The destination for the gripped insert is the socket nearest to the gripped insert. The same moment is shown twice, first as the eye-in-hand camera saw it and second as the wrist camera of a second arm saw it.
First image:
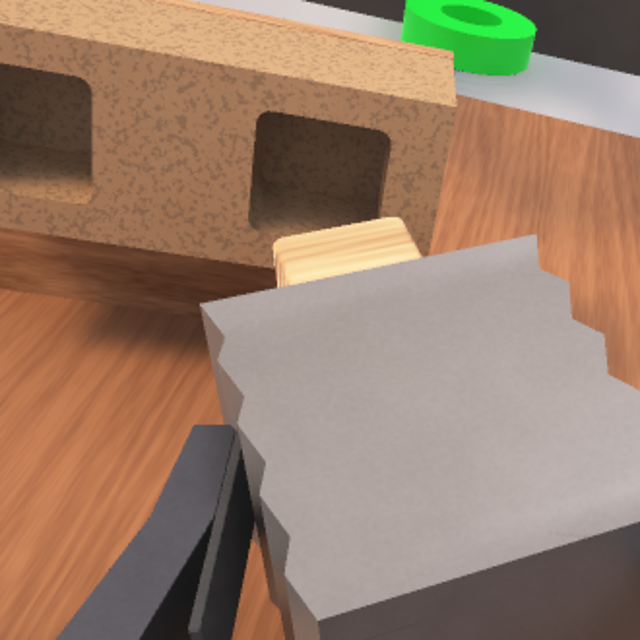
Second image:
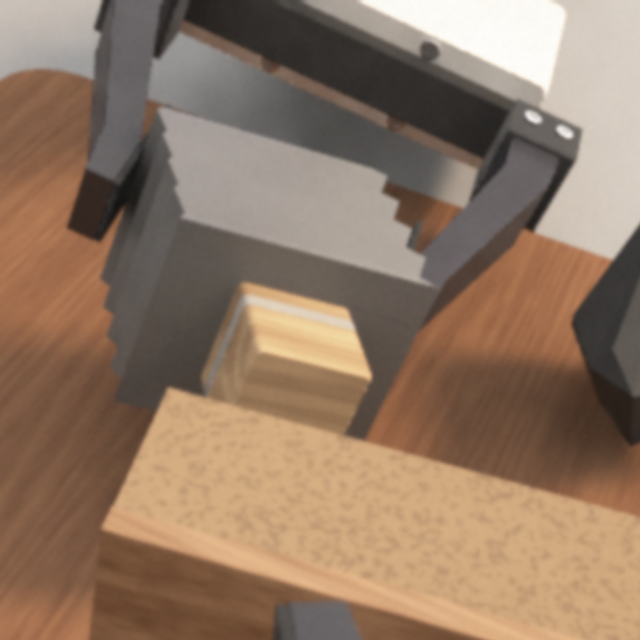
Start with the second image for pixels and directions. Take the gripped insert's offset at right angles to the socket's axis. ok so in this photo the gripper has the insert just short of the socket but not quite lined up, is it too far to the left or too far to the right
too far to the left
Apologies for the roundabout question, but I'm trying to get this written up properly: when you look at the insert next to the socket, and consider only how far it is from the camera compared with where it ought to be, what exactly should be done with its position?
Move it closer to the camera
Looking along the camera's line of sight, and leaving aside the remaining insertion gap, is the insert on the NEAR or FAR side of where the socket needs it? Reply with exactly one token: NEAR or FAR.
FAR
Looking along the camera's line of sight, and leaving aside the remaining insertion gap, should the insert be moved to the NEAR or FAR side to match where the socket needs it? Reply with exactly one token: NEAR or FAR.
NEAR
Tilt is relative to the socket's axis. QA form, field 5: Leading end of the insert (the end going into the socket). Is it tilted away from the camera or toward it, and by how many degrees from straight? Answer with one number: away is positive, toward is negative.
-9.2°
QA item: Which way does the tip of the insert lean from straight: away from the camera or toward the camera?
The tip leans 9.2° toward the camera.
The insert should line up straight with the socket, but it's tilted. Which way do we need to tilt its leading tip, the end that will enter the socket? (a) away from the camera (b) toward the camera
a
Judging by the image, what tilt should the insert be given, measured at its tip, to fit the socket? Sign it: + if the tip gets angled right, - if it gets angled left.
-19.7°
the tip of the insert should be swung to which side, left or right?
left
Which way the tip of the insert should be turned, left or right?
It should be turned to the left.
